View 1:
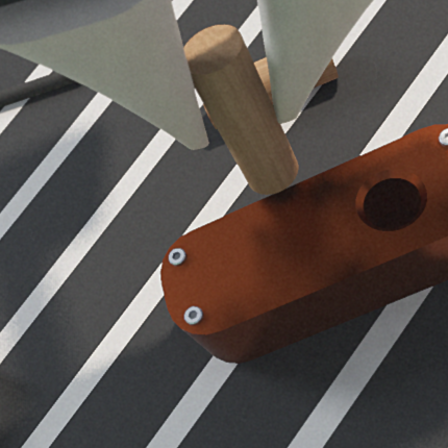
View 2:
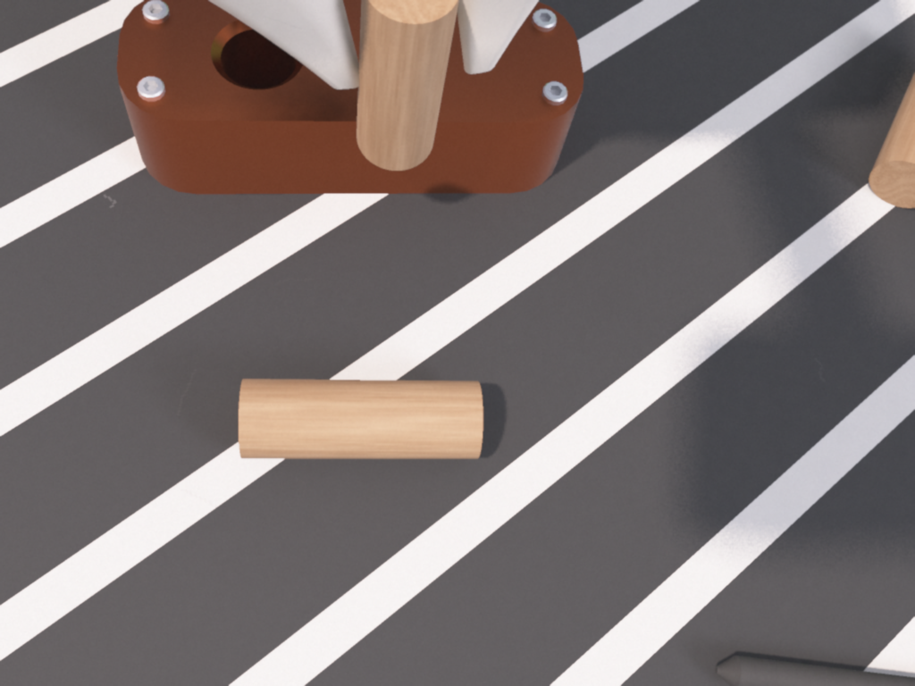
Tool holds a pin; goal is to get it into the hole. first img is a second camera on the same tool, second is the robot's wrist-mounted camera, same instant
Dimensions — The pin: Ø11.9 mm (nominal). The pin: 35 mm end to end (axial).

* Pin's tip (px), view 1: (272, 172)
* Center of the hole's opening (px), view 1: (390, 199)
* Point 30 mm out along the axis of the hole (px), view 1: (367, 109)
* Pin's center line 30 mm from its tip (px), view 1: (222, 71)
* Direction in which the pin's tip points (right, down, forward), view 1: [0.31, 0.44, 0.85]
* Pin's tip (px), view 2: (395, 136)
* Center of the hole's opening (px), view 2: (258, 52)
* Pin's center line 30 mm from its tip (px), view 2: (408, 11)
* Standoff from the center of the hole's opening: 1.8 mm
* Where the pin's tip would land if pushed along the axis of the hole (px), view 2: (394, 143)
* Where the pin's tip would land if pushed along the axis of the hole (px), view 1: (274, 176)
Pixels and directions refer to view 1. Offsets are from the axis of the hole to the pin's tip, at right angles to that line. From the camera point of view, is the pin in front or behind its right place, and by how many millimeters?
Behind, 17.1 mm
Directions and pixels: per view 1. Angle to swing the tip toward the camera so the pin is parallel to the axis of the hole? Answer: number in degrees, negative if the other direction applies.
-5
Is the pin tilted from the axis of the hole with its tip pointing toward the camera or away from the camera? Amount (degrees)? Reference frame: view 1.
Toward, 5 deg
